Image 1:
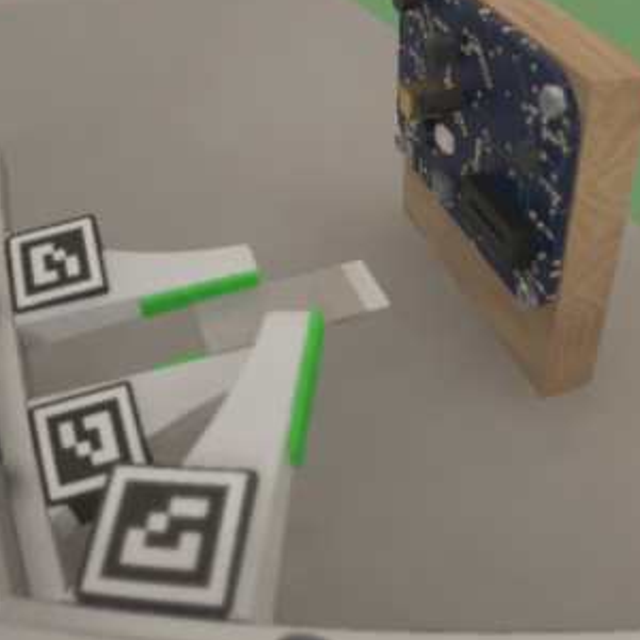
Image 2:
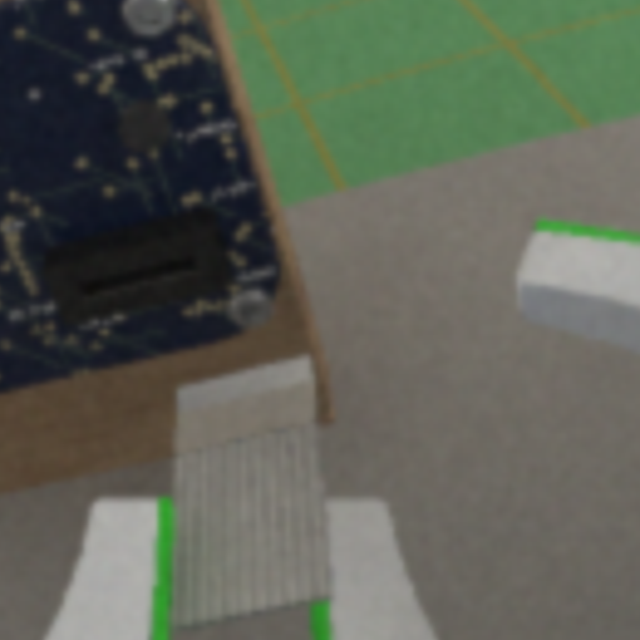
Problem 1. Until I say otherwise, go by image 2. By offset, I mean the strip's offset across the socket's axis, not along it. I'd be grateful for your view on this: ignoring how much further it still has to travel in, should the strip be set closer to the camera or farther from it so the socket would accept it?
farther
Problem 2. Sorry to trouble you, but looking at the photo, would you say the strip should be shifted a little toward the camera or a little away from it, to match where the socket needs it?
away
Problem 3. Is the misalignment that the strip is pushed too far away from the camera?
No
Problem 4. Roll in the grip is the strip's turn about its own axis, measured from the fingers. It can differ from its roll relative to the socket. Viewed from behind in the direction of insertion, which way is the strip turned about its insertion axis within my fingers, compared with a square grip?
Anticlockwise
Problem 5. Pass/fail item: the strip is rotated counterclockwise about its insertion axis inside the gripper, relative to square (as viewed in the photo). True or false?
True
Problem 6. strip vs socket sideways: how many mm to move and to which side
12.5 mm, left
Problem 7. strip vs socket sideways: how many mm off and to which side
12.5 mm, right
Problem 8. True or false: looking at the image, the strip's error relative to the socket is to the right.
True
